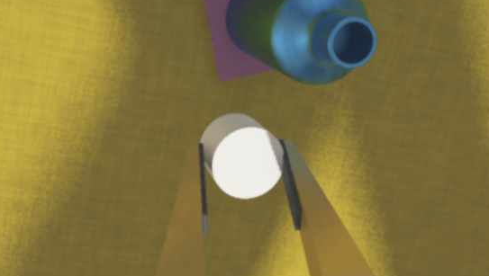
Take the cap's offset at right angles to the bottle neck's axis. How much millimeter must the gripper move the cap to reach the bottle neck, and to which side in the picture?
35 mm to the right

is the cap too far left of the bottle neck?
yes

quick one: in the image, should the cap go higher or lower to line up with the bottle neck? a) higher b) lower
a

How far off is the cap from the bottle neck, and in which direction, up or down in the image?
28 mm down

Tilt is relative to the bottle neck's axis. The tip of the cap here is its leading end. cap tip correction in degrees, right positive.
2

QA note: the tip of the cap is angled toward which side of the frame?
Left

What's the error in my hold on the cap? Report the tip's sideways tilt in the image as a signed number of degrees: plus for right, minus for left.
-2°
